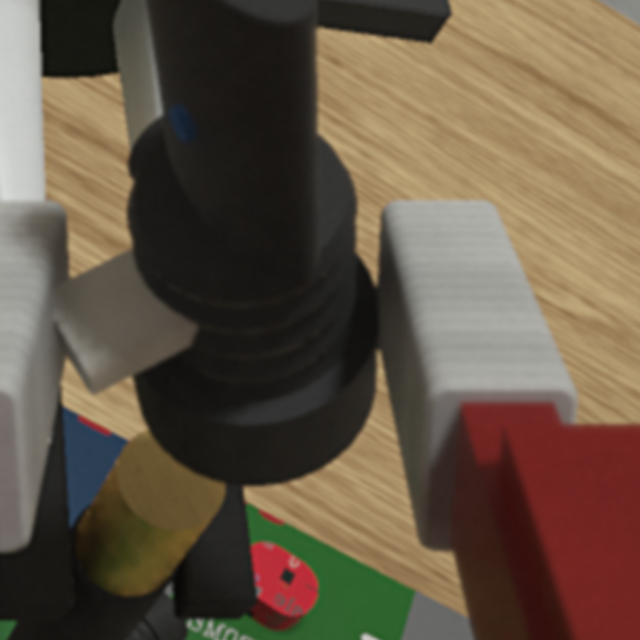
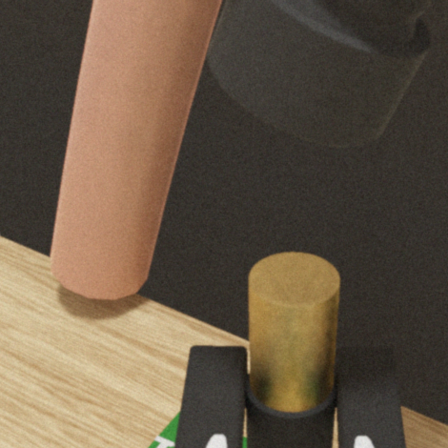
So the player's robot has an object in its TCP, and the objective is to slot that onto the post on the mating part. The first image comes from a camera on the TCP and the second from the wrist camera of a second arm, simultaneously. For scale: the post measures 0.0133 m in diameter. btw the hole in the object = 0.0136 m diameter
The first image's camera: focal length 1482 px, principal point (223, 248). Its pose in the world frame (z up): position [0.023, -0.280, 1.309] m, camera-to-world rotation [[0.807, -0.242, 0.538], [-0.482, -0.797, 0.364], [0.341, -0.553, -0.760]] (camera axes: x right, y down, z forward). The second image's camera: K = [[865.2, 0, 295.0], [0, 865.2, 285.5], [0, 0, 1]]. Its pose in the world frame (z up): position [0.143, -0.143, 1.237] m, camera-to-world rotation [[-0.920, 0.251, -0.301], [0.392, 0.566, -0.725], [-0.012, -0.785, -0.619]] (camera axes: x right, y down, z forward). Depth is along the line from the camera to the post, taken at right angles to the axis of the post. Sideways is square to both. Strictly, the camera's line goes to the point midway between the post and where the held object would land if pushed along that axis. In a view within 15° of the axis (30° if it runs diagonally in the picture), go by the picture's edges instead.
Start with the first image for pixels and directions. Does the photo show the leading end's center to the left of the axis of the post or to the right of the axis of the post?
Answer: Right
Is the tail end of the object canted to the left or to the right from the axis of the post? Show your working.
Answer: Leading end at (256, 379)
50 mm back along its center line: (227, 37)
If it were straight, that would be at (473, 61)
The difference has a component of 215.0 px to the left
At about 13.4 px/mm, that's 215.0 / 13.4 = 16.0 mm
Its tail end leans asin(16.0 / 50) = 19° that way, so its leading end points to the right
=> Left
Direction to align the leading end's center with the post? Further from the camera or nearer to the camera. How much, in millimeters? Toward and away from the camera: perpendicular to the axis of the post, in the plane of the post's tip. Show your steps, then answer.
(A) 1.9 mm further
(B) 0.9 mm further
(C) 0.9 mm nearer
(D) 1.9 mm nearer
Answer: The first image: leading end at (256, 379), post at (171, 477)
The second image: leading end at (297, 88), post at (294, 278)
Let g be the gap along the axis, d the offset away from the first image's camera, and s the offset to the right in the first image
s ≈ 1.6 mm
In the first image it looks 12.9 mm out along the axis: 0.51 g + 0.86 d - 0.01 s = 12.9
In the second image it looks 24.3 mm out along the axis: 0.8 g - 0.49 d + 0.35 s = 24.3
Solving: g = 28.5 mm, d = -1.9 mm
=> A
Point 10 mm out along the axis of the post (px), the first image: (196, 439)
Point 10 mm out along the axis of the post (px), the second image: (296, 221)
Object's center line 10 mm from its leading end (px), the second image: (329, 18)
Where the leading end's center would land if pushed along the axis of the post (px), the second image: (292, 268)
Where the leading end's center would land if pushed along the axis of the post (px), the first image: (175, 496)
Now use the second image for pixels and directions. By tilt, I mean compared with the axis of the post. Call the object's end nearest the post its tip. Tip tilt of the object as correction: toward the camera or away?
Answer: As correction, the tip should be tilted 3° toward the camera.
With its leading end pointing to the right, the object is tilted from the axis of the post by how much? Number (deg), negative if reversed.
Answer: -21
